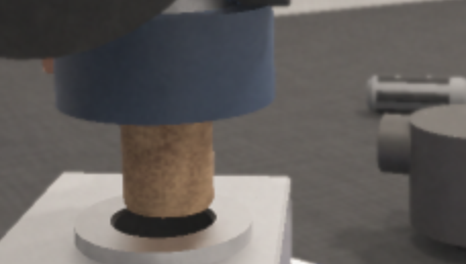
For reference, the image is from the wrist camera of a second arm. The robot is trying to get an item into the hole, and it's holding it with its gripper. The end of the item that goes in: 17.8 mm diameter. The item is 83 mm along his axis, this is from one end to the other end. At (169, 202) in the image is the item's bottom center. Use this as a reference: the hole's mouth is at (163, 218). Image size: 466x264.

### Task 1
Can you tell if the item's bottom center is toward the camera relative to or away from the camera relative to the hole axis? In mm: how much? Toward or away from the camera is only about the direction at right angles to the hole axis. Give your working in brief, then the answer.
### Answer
Bottom at (169, 202), hole at (163, 218)
Gap along the axis ≈ 1.8 mm
Pushed straight in, it lands at (169, 211)
Its miss has a component of 6.9 px away from the camera
Scale that way ≈ 1.8 px/mm
Offset = 6.9 / 1.8 = 3.8 mm
Answer: 3.8 mm away
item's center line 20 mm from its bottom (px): (165, 101)
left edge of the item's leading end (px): (125, 204)
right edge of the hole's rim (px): (212, 216)
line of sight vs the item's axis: 71 degrees
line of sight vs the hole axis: 70 degrees
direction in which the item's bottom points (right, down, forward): [0.03, 0.99, 0.14]
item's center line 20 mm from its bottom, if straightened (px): (165, 101)
